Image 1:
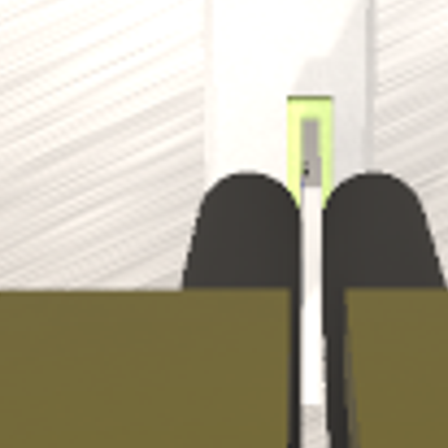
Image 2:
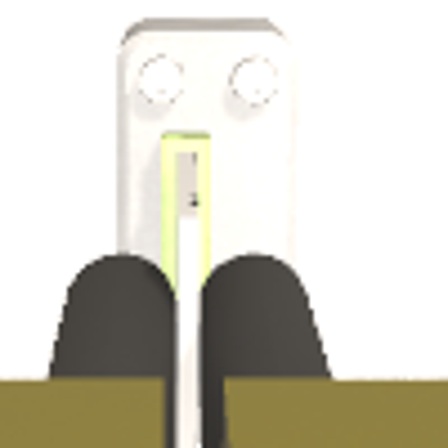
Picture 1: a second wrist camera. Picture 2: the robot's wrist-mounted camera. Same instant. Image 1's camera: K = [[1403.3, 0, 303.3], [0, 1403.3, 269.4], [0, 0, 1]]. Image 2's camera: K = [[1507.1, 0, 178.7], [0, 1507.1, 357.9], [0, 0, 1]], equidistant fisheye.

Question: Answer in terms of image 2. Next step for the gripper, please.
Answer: It's lined up and straight, so slide it straight in.
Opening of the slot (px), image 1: (309, 210)
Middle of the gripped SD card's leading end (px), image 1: (309, 212)
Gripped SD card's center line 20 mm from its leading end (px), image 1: (310, 263)
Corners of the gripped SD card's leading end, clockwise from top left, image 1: (301, 118), (318, 118), (317, 302), (300, 302)
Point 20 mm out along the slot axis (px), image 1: (310, 260)
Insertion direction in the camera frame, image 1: [0.00, -0.32, 0.95]
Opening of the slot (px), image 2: (185, 255)
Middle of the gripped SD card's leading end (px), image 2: (185, 254)
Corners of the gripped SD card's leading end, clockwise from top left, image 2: (176, 152), (195, 152), (193, 352), (176, 352)
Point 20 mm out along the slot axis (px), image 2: (186, 305)
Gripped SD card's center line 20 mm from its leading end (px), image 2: (186, 304)
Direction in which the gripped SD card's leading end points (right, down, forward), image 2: [0.00, -0.32, 0.95]
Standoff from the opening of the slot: 0 mm
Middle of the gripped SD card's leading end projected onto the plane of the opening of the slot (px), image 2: (185, 254)
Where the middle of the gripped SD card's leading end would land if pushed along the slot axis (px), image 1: (309, 212)
